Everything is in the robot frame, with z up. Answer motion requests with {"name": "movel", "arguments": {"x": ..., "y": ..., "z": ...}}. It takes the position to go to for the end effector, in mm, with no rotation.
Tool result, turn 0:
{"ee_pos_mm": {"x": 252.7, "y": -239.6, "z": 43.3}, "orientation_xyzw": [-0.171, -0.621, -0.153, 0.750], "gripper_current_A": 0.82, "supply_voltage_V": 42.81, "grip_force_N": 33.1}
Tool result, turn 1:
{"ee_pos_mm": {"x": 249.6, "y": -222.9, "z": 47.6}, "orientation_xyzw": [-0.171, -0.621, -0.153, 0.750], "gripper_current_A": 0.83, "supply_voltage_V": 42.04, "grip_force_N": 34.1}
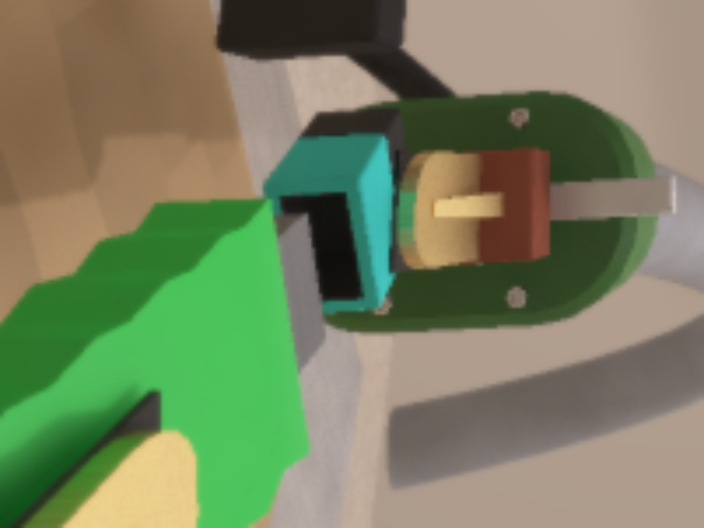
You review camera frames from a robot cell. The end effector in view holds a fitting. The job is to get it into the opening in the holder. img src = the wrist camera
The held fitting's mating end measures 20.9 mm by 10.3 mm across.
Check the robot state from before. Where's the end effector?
{"x": 249.6, "y": -222.9, "z": 47.6}

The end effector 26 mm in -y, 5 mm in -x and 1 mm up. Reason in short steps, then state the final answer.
Now at {"x": 249.6, "y": -222.9, "z": 47.6}
Move by {"x": -5.0, "y": -26.0, "z": 1.0}
x: 249.6 - 5.0 = 244.6
y: -222.9 - 26.0 = -248.9
z: 47.6 + 1.0 = 48.6
Final answer: {"name": "movel", "arguments": {"x": 244.6, "y": -248.9, "z": 48.6}}

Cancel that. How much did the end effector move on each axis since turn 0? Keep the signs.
{"x": -3.1, "y": 16.7, "z": 4.3}
